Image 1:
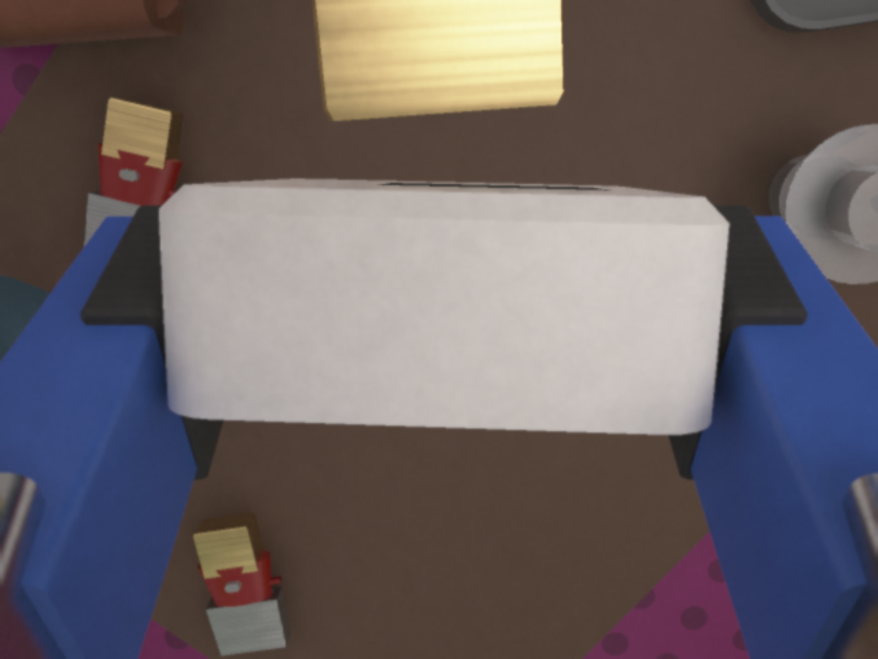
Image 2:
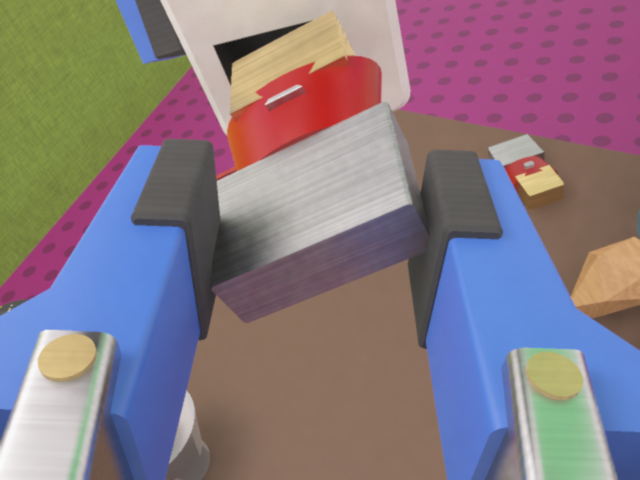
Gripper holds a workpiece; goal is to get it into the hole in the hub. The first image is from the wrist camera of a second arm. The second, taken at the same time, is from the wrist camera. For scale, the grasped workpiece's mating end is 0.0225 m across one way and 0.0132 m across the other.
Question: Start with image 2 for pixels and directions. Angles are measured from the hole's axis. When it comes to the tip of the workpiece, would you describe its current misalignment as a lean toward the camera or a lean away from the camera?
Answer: Away

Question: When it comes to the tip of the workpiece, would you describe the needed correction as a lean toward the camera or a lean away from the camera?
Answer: Toward

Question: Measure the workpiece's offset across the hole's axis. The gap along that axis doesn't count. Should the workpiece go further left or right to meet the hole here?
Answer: left

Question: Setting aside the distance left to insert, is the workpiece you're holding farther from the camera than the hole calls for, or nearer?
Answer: Nearer

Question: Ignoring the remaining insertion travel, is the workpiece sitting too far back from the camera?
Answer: No.

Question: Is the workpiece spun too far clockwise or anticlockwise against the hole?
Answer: anticlockwise

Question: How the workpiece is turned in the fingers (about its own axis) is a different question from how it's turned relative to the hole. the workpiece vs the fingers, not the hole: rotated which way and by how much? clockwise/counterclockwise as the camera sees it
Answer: counterclockwise, 29°

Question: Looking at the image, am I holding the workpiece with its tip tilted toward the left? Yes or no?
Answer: Yes

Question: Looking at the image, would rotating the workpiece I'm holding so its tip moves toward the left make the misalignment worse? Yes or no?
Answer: Yes
